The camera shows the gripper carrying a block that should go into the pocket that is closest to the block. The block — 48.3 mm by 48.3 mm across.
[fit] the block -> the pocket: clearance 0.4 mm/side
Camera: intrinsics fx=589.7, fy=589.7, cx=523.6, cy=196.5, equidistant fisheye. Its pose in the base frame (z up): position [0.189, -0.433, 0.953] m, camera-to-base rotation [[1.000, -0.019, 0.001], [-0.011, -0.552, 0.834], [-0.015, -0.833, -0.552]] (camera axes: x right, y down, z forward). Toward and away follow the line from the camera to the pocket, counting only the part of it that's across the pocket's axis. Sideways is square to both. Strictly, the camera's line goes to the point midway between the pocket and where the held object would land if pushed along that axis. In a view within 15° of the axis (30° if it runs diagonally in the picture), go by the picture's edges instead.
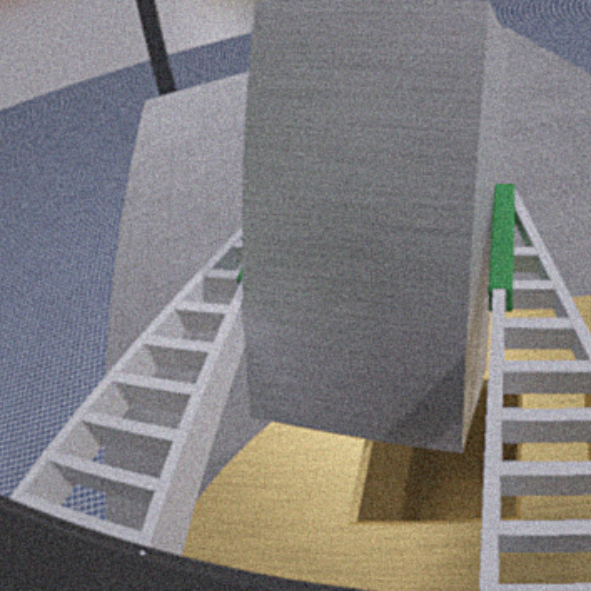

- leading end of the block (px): (380, 392)
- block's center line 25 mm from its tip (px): (381, 297)
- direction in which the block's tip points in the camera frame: [-0.07, 0.99, 0.09]
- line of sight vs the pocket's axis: 38 degrees
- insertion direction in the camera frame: [0.22, 0.81, 0.54]
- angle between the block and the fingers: 123 degrees
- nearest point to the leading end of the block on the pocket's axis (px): (386, 363)
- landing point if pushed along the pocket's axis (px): (435, 475)
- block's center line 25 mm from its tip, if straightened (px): (338, 324)
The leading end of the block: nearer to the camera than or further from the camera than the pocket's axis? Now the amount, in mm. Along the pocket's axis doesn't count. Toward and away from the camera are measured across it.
8.4 mm nearer
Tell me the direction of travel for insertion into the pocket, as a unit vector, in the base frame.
[0.21, 0.00, -0.98]
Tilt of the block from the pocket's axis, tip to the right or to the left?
left
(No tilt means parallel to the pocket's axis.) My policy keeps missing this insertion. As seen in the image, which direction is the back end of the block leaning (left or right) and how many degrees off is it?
Right, 29 degrees
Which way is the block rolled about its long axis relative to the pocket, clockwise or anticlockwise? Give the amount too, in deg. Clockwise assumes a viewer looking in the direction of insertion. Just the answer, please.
0 degrees
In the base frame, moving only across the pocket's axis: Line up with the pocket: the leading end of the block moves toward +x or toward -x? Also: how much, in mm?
0.0 mm
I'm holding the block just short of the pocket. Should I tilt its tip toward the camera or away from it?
Away from the camera.
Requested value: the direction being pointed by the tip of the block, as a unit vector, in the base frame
[-0.09, -0.47, -0.88]
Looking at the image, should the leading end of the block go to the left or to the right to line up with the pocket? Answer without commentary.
right
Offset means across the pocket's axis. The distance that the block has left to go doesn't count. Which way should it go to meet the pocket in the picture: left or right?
Right
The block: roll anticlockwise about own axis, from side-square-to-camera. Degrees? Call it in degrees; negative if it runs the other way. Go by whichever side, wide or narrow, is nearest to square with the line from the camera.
-16
